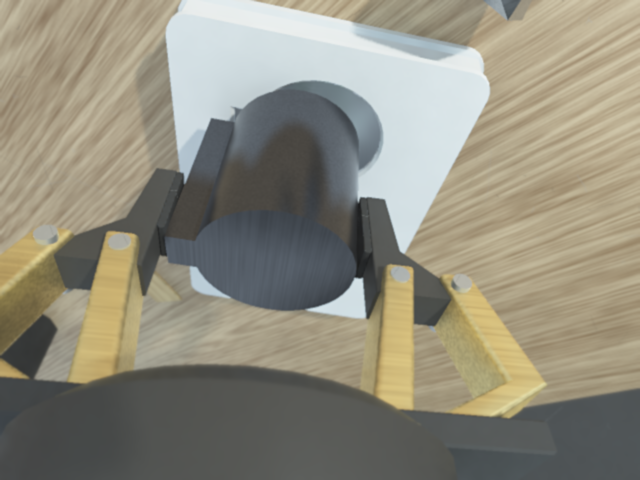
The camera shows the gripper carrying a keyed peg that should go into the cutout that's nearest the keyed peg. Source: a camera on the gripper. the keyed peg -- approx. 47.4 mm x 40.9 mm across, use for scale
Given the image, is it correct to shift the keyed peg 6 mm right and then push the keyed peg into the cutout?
Not yet. Swing the keyed peg's tail end 2.5° away from the camera, pivoting on its leading end. Then make that move, and push it straight in.

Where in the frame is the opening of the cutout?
(316, 139)

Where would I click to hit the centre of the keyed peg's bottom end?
(295, 146)

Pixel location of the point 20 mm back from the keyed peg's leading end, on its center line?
(288, 189)

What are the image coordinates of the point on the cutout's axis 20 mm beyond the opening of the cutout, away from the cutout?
(310, 182)

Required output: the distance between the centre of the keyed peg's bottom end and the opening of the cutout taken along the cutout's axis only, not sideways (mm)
5

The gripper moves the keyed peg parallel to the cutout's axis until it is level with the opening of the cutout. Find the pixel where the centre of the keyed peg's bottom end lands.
(297, 136)
